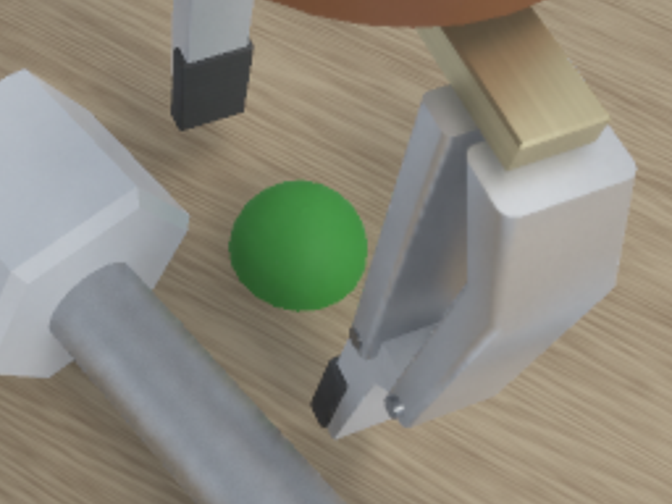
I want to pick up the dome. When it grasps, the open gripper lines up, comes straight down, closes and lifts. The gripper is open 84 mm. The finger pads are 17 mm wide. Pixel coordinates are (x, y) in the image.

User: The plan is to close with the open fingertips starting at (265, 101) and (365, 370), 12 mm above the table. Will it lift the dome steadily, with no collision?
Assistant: No.
